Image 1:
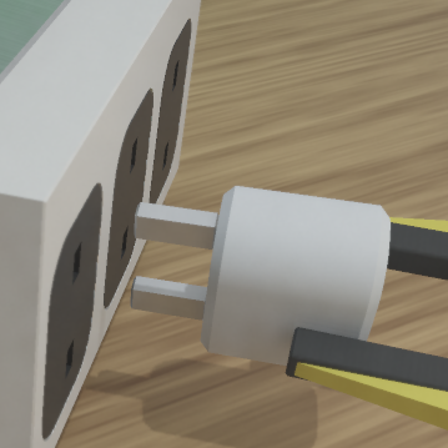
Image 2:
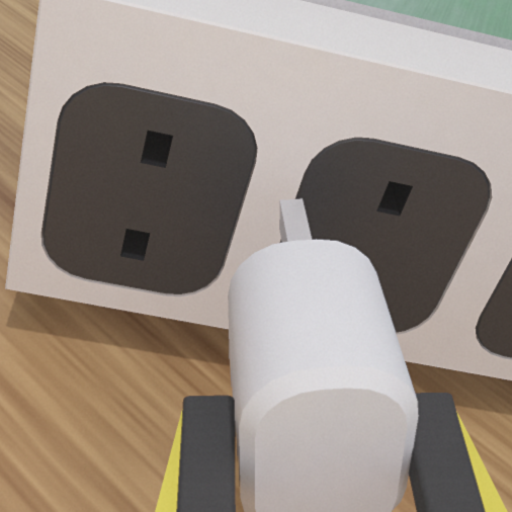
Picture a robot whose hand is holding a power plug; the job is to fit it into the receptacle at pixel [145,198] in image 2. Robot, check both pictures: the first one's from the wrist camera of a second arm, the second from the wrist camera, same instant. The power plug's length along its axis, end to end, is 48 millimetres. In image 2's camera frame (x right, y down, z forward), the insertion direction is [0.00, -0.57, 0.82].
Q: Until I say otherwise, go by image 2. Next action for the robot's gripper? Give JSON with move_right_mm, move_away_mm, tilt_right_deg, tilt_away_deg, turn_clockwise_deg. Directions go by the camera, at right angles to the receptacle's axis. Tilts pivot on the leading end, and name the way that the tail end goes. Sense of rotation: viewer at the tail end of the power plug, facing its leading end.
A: {"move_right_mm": -27.0, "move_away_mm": -9.6, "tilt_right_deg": -3, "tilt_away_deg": 0, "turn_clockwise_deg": 15}
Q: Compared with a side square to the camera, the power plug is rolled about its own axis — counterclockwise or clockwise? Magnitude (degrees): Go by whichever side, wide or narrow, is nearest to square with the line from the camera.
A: 10° clockwise
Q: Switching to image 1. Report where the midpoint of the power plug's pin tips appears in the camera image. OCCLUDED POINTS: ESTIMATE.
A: [133, 257]
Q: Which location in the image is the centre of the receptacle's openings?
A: [73, 312]
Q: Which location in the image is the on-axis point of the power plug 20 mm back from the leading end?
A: [231, 272]
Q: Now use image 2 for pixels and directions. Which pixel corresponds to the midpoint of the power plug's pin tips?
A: [289, 260]
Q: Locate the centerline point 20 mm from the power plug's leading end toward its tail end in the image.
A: [302, 334]
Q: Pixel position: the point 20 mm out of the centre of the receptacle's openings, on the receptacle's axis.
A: [135, 266]
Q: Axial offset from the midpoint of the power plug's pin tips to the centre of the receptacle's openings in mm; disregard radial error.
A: 5 mm
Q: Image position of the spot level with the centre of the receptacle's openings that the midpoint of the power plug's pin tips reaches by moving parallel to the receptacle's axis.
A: [287, 243]
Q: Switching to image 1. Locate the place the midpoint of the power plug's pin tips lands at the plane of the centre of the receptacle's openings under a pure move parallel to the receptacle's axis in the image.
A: [109, 252]
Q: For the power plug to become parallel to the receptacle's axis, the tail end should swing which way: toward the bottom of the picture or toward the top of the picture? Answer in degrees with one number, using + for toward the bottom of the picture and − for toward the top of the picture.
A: +2
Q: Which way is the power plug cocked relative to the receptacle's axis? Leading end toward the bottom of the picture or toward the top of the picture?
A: down
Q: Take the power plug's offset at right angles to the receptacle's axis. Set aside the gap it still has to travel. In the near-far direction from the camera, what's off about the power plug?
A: It's too far from the camera.
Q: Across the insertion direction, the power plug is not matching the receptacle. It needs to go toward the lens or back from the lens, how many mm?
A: Toward the lens, 25 mm.
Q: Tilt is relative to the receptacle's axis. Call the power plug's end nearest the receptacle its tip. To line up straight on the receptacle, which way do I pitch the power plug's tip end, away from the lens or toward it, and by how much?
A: Away from the lens, 2°
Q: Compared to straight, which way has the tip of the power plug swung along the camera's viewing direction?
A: Toward the camera
